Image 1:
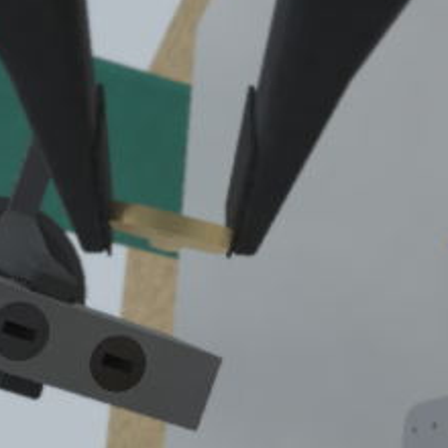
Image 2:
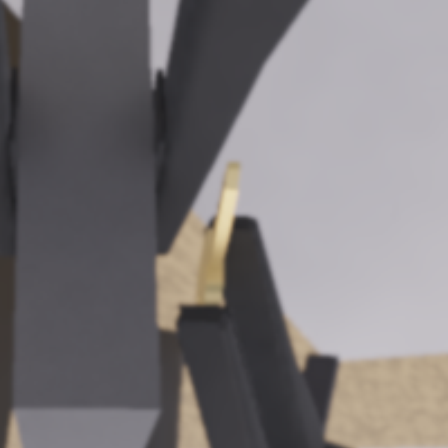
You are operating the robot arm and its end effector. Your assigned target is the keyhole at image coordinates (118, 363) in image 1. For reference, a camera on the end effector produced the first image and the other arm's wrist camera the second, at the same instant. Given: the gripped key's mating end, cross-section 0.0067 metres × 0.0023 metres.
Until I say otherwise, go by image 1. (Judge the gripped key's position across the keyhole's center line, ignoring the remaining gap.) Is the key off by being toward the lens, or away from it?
Away from the lens, 1.1 mm.

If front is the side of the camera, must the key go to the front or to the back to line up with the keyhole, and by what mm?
To the front, 1.1 mm.

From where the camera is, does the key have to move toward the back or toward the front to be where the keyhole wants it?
front

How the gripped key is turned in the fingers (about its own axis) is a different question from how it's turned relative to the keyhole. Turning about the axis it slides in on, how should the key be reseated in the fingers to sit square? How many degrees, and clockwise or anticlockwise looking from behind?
13 degrees anticlockwise

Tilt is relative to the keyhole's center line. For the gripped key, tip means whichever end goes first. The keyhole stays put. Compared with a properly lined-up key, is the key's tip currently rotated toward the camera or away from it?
The tip is rotated 17° away from the camera.

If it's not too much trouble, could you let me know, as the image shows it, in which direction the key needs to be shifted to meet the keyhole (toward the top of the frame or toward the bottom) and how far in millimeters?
Toward the bottom of the frame, 27.8 mm
